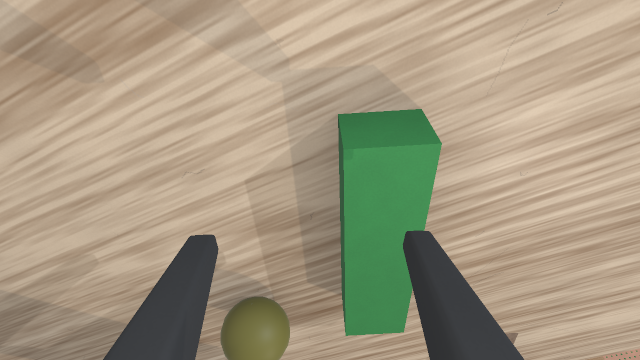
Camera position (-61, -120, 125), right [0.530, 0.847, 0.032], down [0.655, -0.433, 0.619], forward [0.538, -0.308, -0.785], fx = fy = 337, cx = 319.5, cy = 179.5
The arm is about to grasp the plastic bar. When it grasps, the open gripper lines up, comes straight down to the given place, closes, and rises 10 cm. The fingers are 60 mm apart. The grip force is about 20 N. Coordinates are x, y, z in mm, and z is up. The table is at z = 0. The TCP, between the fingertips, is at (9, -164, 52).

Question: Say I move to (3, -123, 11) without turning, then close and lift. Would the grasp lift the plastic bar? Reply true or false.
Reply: false

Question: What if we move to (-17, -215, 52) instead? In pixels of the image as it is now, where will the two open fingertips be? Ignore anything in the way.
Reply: (42, 257) and (229, 253)

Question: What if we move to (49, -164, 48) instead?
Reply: (290, 292) and (442, 288)
